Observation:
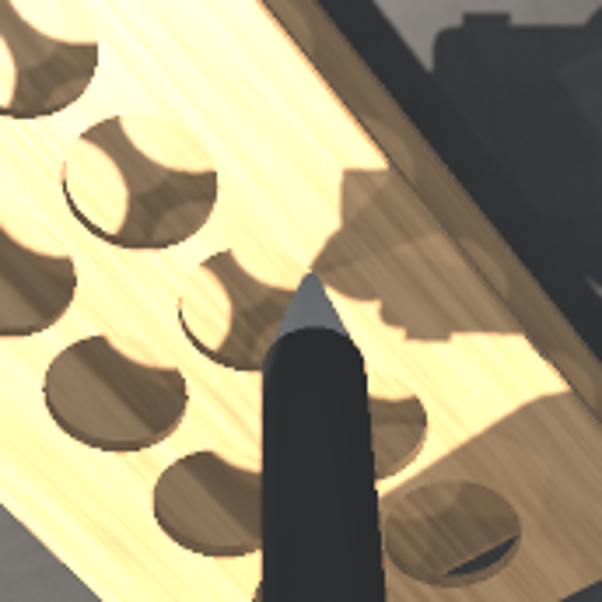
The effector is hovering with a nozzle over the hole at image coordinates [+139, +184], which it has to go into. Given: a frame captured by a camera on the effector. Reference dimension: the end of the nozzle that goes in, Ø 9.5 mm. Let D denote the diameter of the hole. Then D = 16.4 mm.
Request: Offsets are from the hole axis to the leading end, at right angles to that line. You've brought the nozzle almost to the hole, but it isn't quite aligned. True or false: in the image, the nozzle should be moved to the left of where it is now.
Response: True
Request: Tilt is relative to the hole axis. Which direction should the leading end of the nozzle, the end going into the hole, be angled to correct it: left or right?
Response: right
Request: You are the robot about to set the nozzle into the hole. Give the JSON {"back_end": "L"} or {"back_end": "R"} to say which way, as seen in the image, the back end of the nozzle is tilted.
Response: {"back_end": "R"}
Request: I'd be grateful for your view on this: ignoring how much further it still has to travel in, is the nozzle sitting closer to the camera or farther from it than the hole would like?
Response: farther
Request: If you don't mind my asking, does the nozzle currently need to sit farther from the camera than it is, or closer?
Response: closer
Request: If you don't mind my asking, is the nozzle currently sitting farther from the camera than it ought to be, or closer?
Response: farther
